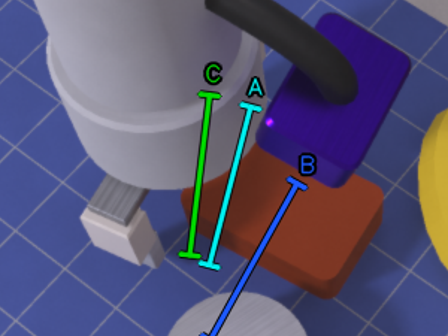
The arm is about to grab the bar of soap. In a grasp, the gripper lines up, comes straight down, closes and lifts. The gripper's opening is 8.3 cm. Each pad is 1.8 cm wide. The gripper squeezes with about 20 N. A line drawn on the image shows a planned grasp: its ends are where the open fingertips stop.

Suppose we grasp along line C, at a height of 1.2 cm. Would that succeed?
No.
